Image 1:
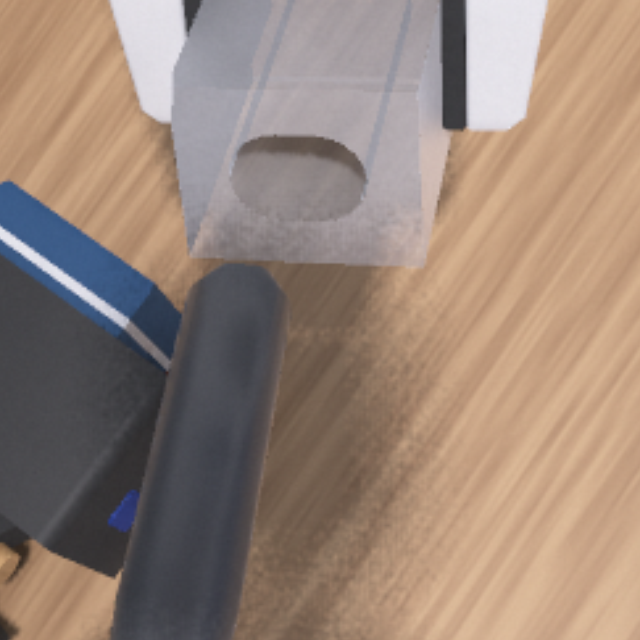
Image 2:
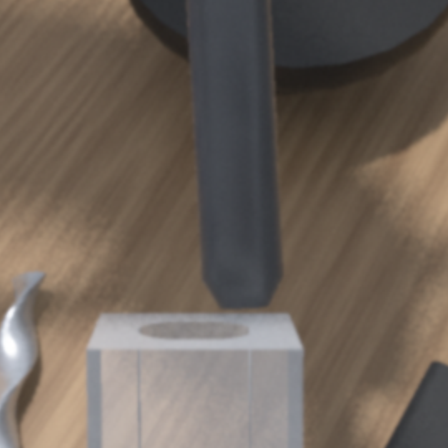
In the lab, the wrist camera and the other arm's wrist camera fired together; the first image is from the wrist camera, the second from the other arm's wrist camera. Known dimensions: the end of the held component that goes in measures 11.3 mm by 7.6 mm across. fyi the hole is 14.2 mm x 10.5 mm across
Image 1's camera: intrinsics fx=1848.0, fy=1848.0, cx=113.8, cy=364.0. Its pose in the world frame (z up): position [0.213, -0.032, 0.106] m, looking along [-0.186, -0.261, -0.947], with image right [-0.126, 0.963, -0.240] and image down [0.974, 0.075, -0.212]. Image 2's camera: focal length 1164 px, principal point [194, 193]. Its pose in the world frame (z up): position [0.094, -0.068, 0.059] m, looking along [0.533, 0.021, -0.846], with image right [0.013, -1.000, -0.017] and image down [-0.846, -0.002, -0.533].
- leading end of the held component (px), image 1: [243, 279]
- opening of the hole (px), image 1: [297, 178]
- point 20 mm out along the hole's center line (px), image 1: [260, 300]
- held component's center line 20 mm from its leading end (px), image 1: [216, 414]
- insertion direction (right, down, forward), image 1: [0.25, -0.64, 0.72]
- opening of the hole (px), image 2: [194, 330]
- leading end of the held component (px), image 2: [243, 306]
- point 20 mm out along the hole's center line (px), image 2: [194, 170]
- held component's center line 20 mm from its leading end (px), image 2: [236, 159]
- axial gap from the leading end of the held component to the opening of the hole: 0.4 mm
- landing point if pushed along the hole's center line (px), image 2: [243, 310]
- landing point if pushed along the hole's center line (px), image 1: [244, 277]

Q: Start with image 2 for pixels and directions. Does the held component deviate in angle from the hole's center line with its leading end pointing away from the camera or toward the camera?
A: toward

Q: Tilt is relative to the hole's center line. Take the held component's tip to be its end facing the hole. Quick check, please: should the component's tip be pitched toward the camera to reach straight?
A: No

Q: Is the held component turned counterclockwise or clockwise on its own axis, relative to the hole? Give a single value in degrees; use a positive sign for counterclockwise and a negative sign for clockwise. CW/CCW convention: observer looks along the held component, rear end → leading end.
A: -7

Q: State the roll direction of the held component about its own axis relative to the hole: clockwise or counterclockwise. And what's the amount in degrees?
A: clockwise, 7 deg

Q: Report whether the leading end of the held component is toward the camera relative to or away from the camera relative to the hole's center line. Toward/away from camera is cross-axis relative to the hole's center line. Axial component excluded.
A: away

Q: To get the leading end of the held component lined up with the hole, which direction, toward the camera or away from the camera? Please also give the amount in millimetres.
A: toward, 13.2 mm

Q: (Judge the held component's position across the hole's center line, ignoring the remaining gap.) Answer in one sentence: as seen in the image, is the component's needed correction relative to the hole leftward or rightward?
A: Its needed correction is leftward.

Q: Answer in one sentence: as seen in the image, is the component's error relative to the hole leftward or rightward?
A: Its error is rightward.

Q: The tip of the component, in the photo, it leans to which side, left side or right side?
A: right

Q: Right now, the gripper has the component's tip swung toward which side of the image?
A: Right

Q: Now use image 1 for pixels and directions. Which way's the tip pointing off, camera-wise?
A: Toward the camera.

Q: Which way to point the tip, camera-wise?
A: Away from the camera.

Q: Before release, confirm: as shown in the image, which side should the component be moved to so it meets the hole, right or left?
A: Right
